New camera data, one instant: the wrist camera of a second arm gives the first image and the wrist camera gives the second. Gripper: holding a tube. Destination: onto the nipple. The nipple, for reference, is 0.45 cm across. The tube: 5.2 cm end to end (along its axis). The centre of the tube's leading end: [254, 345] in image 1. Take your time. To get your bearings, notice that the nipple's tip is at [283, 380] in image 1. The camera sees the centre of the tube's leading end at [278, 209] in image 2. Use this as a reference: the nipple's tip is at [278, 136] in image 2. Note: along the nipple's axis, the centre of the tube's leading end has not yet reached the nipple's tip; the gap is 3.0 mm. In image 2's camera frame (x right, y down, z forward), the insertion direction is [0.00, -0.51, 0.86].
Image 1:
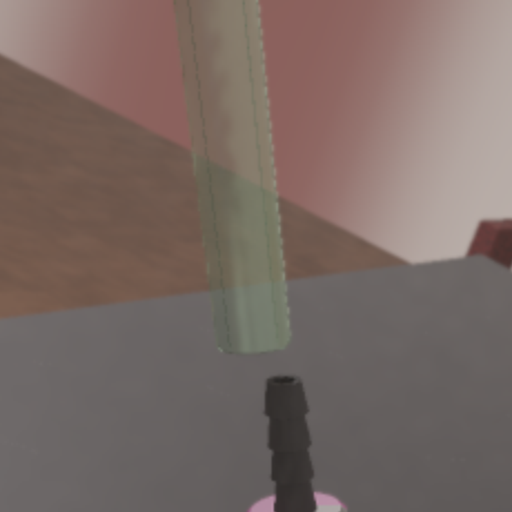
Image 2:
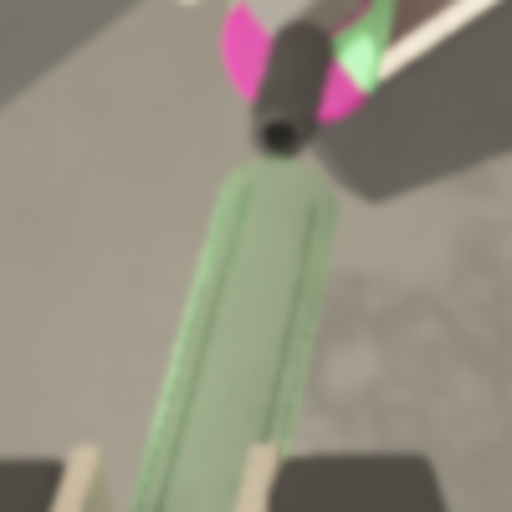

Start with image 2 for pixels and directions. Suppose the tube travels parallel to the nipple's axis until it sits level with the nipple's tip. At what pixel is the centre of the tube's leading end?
[284, 189]

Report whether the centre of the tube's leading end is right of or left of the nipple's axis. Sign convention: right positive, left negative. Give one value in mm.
+1.2

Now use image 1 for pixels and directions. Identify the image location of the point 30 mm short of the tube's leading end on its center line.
[217, 15]

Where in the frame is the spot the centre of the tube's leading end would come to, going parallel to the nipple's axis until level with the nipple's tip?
[257, 374]

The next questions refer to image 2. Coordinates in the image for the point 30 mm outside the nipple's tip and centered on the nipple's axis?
[215, 361]

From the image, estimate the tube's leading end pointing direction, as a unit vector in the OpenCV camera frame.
[-0.01, -0.51, 0.86]

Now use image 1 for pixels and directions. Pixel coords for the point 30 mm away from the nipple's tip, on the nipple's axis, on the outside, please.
[253, 53]

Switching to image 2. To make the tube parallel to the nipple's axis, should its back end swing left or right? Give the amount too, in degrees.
0°

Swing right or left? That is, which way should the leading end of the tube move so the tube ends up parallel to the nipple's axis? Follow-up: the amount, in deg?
0°

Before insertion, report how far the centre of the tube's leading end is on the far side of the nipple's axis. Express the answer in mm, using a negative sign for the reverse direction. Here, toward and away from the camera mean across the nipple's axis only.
+3.4

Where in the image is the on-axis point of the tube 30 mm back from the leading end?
[219, 447]
